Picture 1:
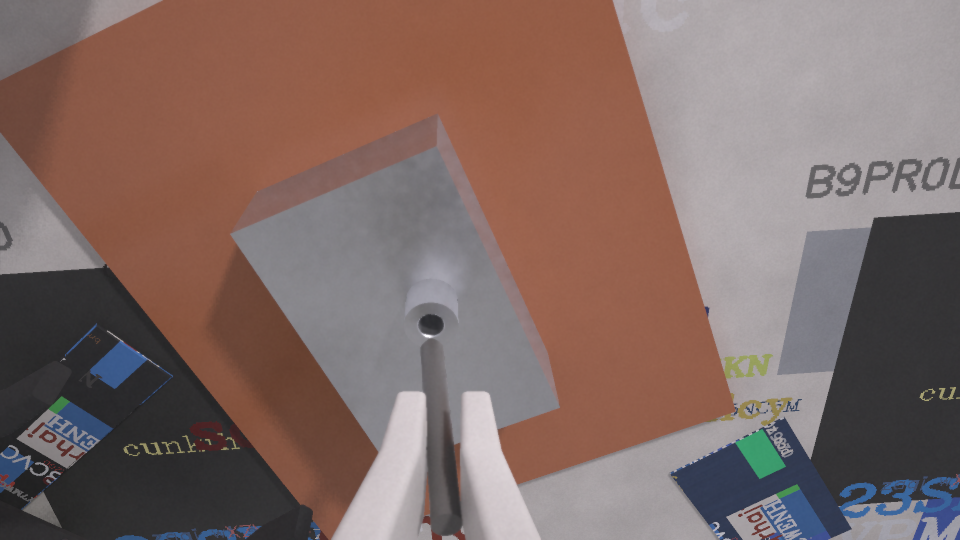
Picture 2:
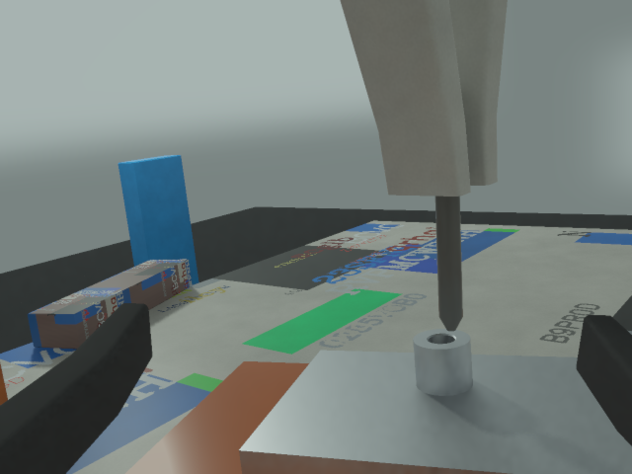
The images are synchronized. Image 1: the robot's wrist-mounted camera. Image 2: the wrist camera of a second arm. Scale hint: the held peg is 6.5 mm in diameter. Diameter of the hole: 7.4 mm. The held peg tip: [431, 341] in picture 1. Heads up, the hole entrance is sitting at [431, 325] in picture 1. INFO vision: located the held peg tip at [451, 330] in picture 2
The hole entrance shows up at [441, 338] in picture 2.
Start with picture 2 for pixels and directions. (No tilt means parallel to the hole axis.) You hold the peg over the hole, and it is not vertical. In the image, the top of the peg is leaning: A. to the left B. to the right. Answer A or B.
B
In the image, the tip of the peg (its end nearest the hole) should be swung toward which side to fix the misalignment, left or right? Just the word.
right
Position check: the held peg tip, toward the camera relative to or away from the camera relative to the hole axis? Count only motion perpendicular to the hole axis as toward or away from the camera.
Toward
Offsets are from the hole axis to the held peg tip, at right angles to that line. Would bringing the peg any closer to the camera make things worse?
Yes
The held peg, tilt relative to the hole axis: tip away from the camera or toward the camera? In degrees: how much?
Toward, 3.3 deg
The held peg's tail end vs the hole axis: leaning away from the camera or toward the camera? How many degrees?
Away, 3.3 deg
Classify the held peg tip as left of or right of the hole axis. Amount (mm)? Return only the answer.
Right, 3 mm
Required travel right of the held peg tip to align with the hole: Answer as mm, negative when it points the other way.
-3
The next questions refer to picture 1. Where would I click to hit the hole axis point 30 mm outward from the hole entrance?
[429, 393]
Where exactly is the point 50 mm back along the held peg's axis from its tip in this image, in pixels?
[442, 471]
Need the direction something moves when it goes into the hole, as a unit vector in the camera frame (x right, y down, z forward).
[-0.05, -0.49, 0.87]
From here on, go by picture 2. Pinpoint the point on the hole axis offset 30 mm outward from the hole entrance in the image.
[434, 232]
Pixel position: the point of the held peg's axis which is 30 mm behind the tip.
[448, 221]
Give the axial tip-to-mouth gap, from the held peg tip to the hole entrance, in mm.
3 mm
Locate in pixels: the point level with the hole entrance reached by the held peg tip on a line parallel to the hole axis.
[451, 340]
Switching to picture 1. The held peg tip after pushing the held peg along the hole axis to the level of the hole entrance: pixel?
[431, 335]
